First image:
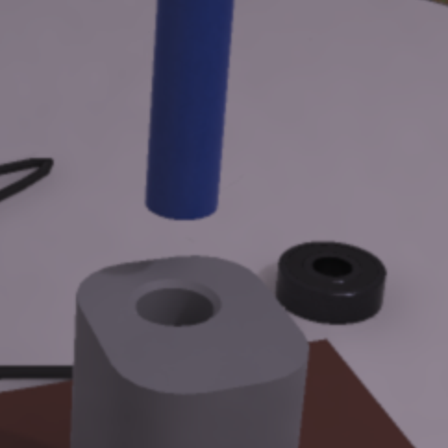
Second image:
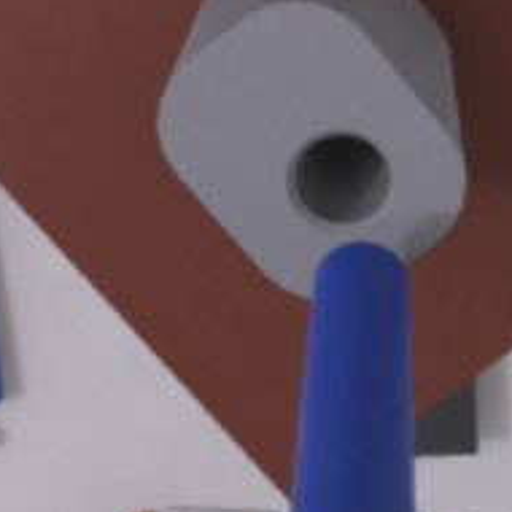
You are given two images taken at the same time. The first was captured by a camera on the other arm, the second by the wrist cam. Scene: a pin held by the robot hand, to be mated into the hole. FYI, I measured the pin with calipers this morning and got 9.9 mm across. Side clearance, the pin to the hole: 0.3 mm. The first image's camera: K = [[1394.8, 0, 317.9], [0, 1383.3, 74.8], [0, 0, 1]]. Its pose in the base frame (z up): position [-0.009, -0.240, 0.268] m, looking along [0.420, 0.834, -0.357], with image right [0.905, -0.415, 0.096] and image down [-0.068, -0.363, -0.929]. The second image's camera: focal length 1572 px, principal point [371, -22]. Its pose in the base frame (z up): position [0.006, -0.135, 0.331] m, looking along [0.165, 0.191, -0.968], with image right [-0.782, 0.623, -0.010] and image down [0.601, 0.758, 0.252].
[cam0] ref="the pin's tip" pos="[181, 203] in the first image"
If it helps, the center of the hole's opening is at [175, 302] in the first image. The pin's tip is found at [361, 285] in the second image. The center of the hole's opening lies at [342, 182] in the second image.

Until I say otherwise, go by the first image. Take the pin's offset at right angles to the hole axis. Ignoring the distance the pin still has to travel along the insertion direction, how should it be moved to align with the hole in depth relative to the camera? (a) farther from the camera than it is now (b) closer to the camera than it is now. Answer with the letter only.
b
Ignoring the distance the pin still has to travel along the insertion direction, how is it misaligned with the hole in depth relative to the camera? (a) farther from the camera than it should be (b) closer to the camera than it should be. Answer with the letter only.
a
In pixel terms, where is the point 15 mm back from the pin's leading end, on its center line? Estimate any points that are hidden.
[188, 102]
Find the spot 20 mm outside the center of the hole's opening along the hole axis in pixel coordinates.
[184, 167]
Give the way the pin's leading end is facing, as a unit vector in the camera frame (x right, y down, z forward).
[-0.10, 0.93, 0.36]
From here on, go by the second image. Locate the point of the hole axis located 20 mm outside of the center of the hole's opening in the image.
[336, 260]
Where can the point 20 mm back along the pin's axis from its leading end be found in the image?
[357, 382]
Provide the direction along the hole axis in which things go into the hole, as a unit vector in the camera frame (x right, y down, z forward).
[0.01, -0.25, 0.97]
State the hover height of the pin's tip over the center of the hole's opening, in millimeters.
11.2
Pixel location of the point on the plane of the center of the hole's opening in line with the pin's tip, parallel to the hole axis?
[363, 240]
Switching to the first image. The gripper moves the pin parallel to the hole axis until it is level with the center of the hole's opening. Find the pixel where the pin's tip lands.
[176, 275]
